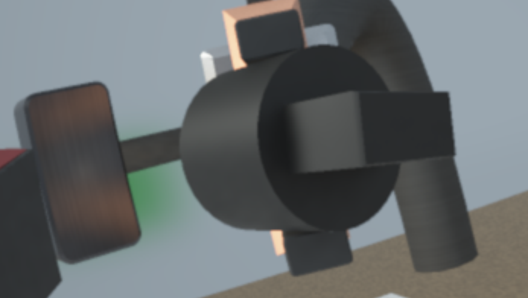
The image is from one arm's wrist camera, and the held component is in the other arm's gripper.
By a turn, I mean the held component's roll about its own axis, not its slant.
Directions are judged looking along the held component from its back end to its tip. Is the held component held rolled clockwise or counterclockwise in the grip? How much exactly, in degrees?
9° counterclockwise
